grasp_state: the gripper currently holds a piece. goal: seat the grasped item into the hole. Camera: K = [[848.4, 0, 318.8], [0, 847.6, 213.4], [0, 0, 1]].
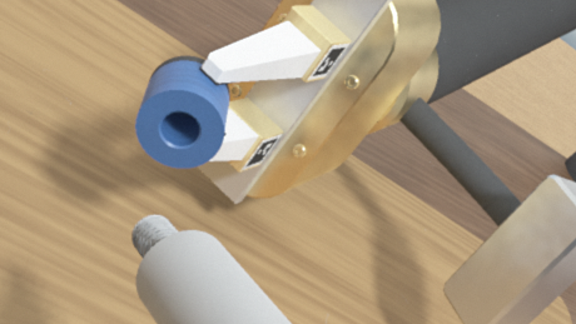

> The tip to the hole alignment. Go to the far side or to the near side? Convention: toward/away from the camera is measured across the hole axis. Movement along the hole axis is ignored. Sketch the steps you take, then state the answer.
Tip at [151, 233], hole at [180, 130]
Gap along the axis ≈ 55.9 mm
Pushed straight in, it lands at [179, 121]
Its miss has a component of 8.7 px to the near side
Scale that way ≈ 3.11 px/mm
Offset = 8.7 / 3.11 = 2.8 mm
Final answer: far side
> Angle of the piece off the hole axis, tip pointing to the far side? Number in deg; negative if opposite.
13
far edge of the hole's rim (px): [176, 146]
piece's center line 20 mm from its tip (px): [183, 275]
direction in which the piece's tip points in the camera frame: [-0.49, -0.42, 0.76]
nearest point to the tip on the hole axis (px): [152, 243]
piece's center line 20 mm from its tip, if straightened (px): [137, 288]
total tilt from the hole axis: 28 deg
